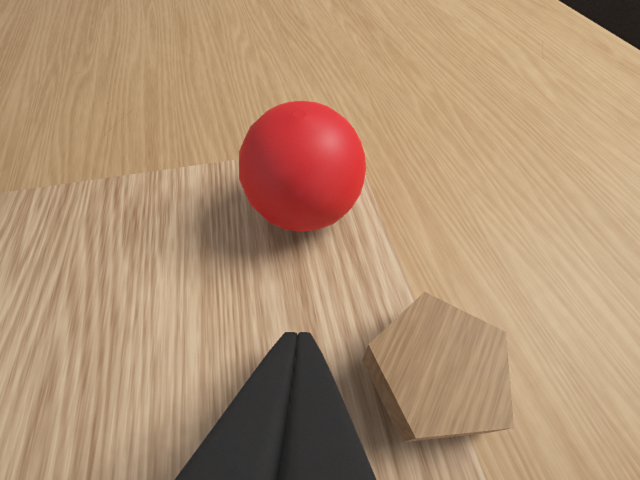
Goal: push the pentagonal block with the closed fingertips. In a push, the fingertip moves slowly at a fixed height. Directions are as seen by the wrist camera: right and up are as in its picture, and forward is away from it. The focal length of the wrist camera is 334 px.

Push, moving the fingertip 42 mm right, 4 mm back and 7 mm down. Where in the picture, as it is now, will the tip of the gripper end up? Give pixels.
[397, 360]

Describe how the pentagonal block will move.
It slides along with almost no turn.
